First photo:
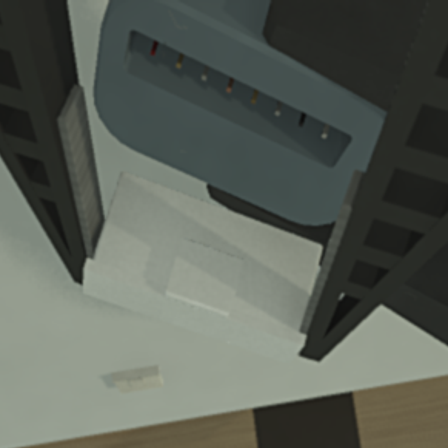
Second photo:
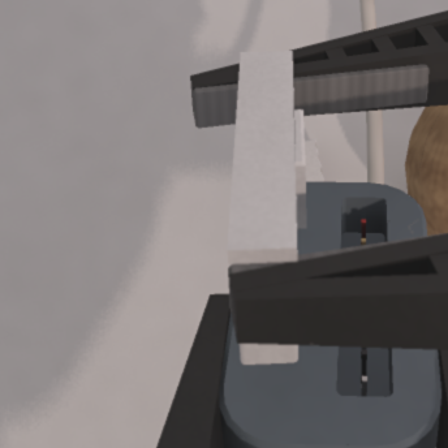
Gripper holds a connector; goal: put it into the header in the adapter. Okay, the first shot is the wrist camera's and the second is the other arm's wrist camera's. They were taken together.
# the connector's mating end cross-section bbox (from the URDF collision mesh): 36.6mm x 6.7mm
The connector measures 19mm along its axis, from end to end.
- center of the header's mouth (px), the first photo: [238, 103]
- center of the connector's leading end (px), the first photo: [220, 220]
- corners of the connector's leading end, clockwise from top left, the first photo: [121, 168], [324, 244], [309, 267], [118, 196]
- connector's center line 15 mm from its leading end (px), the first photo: [198, 296]
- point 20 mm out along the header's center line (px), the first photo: [206, 214]
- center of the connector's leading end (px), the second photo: [270, 251]
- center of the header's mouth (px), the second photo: [364, 284]
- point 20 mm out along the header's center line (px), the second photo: [367, 177]
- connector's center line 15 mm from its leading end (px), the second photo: [266, 164]
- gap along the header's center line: 10.0 mm
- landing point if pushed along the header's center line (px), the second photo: [273, 303]
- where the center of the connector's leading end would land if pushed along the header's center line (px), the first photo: [234, 171]
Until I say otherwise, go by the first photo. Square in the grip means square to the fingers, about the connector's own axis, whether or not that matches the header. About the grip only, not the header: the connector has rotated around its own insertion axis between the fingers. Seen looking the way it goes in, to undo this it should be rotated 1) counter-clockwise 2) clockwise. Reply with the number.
1
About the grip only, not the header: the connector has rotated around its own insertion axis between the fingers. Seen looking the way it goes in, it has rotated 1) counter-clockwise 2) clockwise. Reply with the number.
2
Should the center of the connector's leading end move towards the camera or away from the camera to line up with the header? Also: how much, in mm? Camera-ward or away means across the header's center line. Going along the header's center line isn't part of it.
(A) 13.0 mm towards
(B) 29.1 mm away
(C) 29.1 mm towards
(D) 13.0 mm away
A
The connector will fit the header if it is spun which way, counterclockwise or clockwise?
clockwise
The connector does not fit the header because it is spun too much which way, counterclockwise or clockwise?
counterclockwise
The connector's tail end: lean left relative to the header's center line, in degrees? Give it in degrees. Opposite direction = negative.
0
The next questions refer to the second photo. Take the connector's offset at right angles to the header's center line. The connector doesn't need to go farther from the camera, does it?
Yes, it does.
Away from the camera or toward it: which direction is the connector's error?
Toward the camera.
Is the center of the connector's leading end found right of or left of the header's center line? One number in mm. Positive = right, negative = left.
-12.9
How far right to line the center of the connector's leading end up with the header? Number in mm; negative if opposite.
12.9
